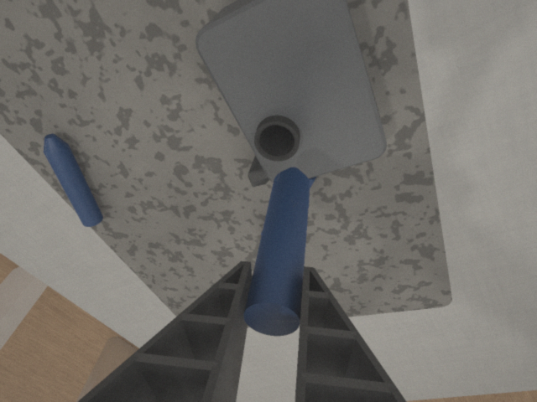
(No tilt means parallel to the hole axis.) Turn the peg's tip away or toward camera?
toward
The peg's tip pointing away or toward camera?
away
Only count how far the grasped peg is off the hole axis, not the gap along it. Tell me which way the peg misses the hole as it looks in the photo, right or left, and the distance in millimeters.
Right, 11.4 millimeters
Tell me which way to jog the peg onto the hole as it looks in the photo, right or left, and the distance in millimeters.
Left, 11.4 millimeters
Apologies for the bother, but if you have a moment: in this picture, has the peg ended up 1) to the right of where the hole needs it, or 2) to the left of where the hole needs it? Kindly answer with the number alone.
1
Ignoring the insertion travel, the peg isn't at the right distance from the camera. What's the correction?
Bring it closer to the camera.
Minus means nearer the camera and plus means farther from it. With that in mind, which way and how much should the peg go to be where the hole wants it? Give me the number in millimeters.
-5.6 mm
